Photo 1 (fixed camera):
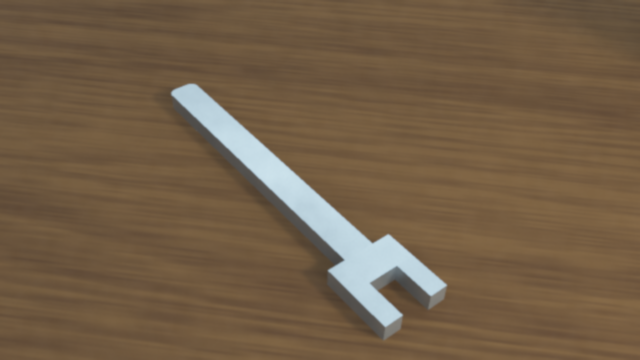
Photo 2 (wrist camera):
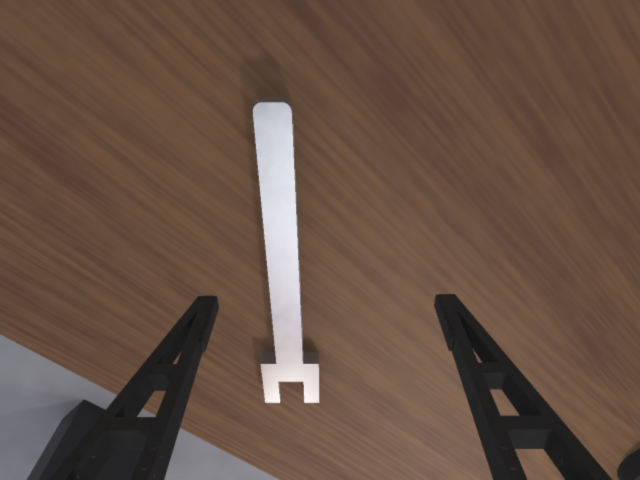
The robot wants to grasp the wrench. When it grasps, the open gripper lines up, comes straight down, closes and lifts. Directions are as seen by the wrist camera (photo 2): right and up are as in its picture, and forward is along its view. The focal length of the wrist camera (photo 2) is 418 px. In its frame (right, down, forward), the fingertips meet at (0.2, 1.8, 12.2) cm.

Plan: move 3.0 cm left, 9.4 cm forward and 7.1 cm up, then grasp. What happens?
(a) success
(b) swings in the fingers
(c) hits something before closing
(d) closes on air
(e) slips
b

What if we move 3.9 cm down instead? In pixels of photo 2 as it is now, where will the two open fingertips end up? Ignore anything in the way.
(218, 436) and (434, 435)

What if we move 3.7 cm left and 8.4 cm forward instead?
(185, 276) and (313, 275)
